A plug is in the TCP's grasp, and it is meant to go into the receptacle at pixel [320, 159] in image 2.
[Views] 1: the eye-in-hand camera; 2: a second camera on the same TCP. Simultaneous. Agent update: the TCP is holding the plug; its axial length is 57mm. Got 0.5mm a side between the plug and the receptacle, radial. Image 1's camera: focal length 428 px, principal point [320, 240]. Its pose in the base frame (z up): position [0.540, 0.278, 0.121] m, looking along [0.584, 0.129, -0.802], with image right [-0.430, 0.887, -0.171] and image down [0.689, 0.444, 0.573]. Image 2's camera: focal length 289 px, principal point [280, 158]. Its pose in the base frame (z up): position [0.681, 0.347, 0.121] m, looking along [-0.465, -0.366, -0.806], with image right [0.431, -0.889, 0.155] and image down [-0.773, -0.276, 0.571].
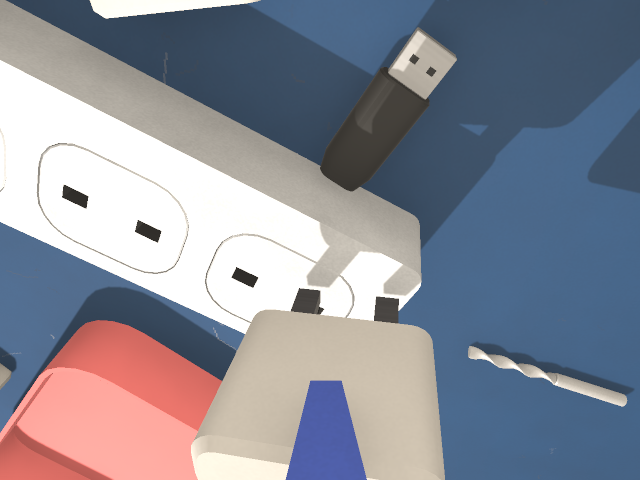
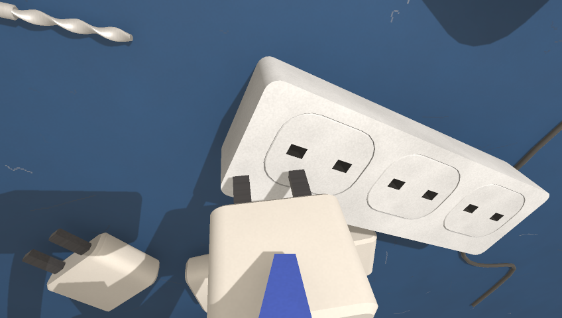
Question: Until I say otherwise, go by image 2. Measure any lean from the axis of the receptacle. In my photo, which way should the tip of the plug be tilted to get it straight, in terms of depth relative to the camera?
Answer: Away from the camera
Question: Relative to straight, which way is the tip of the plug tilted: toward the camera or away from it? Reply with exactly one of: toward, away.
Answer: toward
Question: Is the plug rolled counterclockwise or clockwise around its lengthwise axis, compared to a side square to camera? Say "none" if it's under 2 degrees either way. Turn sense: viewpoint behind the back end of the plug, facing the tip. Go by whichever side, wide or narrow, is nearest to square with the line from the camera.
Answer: Clockwise
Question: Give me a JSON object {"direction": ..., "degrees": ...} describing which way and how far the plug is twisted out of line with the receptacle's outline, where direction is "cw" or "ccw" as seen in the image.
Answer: {"direction": "ccw", "degrees": 26.6}
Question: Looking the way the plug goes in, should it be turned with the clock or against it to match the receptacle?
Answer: With it
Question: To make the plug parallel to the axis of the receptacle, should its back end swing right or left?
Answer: Right
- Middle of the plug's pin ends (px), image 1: [348, 298]
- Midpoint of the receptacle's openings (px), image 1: [277, 293]
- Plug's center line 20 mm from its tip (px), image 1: [338, 345]
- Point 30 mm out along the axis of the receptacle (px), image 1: [247, 375]
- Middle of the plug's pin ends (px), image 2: [268, 175]
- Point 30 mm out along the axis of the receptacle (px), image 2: [344, 212]
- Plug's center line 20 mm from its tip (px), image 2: [275, 216]
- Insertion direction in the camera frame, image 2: [-0.15, -0.57, 0.81]
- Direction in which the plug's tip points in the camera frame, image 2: [-0.15, -0.67, 0.73]
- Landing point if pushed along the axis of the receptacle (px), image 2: [268, 171]
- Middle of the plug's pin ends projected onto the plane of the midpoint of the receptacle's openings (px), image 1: [349, 292]
